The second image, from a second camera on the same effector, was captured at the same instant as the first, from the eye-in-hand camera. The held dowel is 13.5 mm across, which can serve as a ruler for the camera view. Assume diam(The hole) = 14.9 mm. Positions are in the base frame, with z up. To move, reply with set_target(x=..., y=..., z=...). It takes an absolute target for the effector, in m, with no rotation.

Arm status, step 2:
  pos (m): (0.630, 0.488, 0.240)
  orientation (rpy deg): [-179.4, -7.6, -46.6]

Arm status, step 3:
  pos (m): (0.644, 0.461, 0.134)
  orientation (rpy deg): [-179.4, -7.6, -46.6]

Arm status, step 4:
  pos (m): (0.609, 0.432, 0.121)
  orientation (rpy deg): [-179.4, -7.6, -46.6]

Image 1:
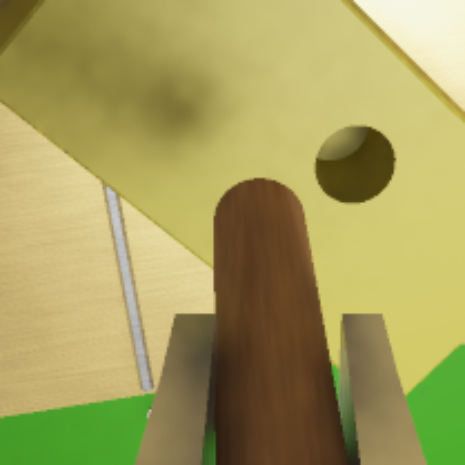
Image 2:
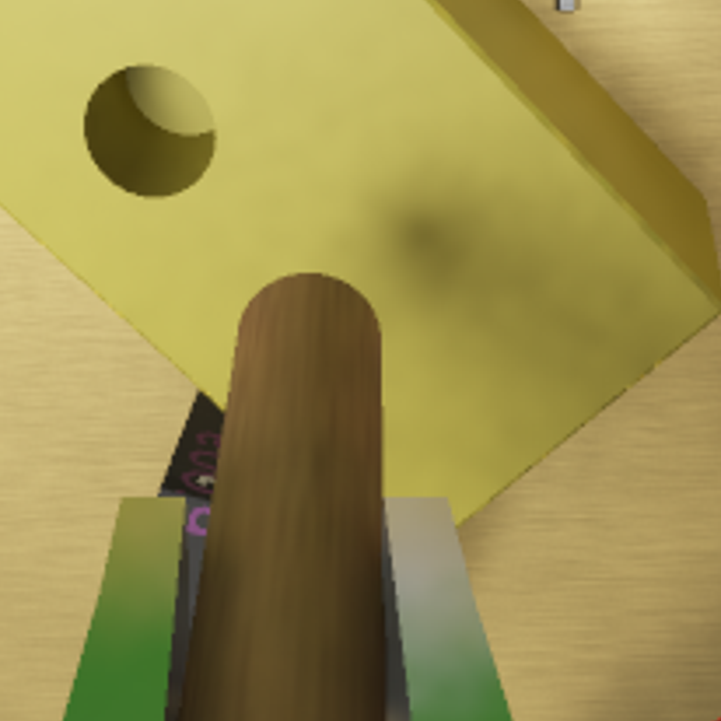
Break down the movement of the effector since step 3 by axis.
(-0.035, -0.029, -0.013)
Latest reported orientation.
[-179.4, -7.6, -46.6]
